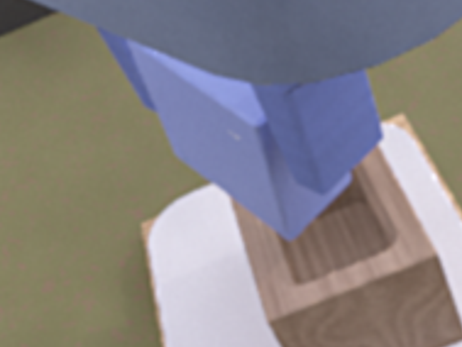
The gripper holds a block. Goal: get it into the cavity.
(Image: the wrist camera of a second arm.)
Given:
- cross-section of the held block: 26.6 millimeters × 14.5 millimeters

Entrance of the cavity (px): x=316, y=203
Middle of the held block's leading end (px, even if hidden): x=260, y=166
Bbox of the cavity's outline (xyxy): [252, 134, 390, 281]
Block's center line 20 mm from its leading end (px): x=237, y=92
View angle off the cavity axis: 47.2 degrees
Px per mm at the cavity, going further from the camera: 4.2
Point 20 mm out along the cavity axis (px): x=276, y=113
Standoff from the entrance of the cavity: 9.2 mm
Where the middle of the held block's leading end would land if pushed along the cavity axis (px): x=278, y=205
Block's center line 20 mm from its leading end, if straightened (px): x=215, y=72

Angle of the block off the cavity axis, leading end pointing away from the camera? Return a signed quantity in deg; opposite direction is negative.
16.8

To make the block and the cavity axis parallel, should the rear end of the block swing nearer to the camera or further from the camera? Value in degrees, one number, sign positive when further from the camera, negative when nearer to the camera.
16.8

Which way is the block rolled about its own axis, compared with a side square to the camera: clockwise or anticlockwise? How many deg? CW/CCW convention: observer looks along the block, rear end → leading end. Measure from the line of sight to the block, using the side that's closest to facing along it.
Anticlockwise, 32.3 degrees

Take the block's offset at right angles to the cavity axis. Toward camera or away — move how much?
3.2 mm toward the camera.

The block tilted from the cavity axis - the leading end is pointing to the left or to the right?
Left

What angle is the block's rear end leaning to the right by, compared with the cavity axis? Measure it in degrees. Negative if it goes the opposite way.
5.1

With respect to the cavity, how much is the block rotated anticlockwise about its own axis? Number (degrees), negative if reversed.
29.6
